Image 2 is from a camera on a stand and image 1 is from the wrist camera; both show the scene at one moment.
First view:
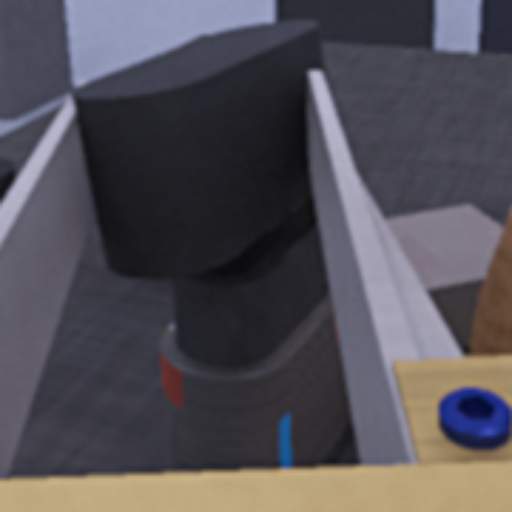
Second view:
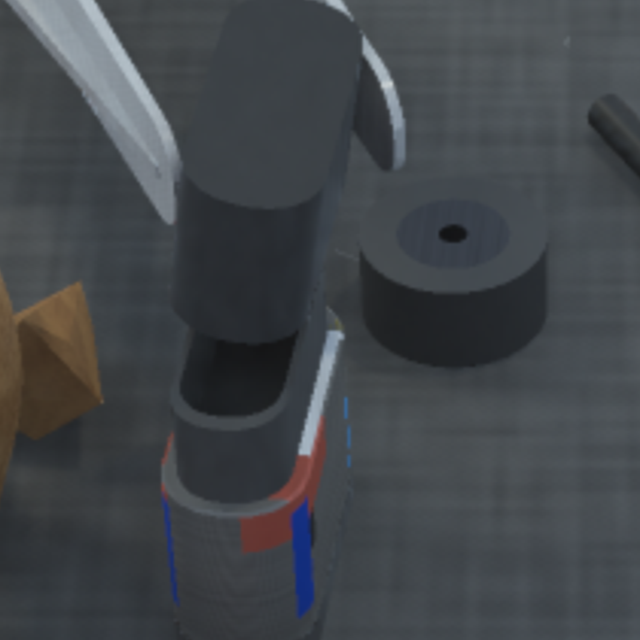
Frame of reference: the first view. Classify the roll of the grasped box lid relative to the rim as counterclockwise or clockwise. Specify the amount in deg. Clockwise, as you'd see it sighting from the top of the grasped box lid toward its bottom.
clockwise, 0.6 degrees
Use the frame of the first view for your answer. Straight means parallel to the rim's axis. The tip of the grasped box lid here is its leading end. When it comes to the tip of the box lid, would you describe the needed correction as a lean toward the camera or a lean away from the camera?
Away
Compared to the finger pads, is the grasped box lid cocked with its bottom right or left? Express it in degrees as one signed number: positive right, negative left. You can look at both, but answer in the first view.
6.5
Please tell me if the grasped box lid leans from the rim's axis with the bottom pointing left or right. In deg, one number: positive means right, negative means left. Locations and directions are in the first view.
7.1
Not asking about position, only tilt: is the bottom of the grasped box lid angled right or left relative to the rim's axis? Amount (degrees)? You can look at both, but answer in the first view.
right, 7.1 degrees
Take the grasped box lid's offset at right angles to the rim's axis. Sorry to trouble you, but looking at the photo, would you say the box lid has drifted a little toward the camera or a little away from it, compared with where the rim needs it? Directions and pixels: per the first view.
toward
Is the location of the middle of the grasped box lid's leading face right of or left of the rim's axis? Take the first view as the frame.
left
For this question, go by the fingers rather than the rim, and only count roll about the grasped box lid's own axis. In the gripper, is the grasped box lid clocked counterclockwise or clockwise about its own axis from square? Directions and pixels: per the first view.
clockwise
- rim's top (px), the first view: [271, 221]
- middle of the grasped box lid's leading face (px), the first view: [233, 210]
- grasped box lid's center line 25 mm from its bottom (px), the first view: [210, 77]
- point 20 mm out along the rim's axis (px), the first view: [269, 125]
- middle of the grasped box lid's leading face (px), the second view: [259, 234]
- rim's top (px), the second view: [248, 326]
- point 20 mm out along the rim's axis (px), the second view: [240, 233]
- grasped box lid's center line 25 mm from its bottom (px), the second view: [272, 118]
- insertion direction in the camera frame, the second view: [-0.01, 0.70, 0.72]
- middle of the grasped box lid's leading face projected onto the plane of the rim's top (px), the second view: [262, 272]
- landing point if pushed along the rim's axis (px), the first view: [234, 251]
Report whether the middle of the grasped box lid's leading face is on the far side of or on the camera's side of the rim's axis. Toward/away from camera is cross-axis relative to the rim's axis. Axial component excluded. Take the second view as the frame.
far side
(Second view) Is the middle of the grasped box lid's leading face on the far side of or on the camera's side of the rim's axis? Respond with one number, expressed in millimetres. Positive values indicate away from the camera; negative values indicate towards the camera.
14.4
